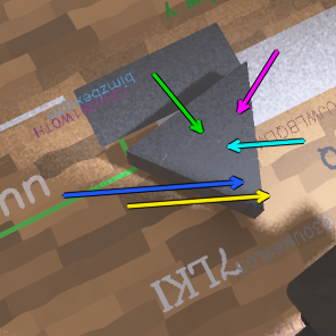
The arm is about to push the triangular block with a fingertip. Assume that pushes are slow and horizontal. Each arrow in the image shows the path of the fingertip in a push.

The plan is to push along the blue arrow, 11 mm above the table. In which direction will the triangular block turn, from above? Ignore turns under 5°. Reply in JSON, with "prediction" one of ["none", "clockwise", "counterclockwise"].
{"prediction": "counterclockwise"}
